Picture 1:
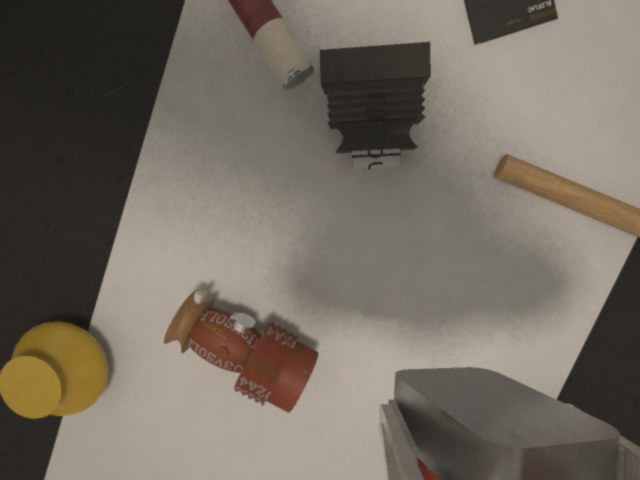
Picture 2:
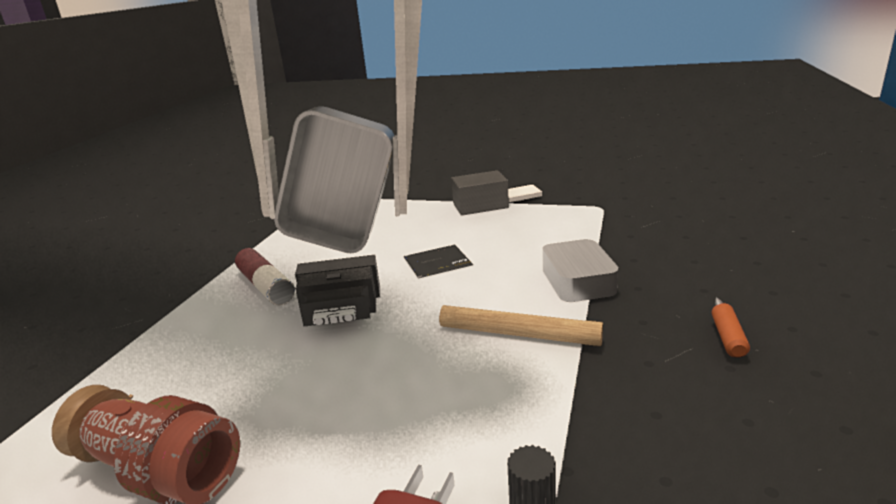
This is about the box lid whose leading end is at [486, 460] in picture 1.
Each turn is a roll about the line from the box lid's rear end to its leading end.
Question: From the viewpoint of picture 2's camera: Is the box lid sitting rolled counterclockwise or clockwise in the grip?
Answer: clockwise
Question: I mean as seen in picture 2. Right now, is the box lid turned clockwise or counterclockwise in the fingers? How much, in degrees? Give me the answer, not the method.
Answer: 17.0° clockwise
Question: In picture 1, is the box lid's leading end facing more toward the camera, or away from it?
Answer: away
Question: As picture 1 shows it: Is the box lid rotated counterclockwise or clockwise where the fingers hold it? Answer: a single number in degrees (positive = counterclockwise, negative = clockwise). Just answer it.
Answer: +17.0
